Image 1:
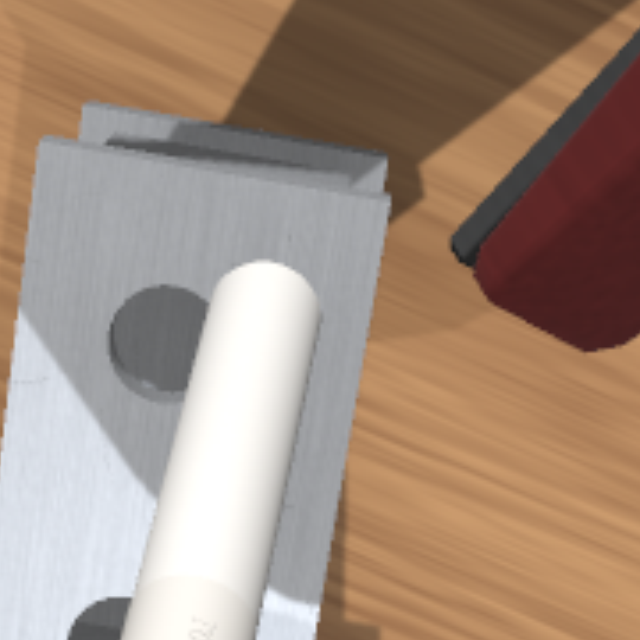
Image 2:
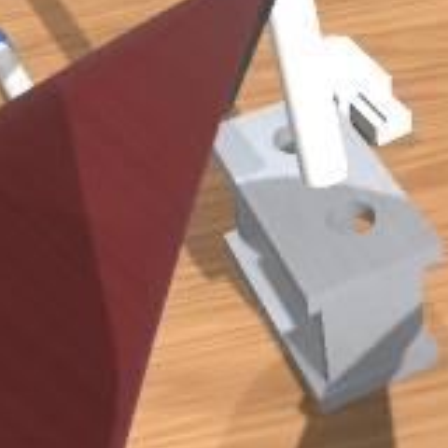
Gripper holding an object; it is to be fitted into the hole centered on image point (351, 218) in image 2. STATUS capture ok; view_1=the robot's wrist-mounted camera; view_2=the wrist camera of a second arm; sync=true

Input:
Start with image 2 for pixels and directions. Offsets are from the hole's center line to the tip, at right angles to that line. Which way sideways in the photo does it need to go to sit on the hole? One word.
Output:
right

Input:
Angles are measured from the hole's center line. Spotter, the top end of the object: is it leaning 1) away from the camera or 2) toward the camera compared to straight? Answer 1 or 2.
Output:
1

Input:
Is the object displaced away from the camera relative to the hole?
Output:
No

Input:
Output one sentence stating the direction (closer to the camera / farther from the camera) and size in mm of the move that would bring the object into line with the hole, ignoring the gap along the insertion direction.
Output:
Move it 11.1 mm farther from the camera.

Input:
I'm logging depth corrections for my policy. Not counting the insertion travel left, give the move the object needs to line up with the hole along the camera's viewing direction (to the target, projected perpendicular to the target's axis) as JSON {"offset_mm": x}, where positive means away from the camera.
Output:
{"offset_mm": 11.1}

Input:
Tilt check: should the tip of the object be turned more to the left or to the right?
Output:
left

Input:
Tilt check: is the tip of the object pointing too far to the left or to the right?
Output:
right
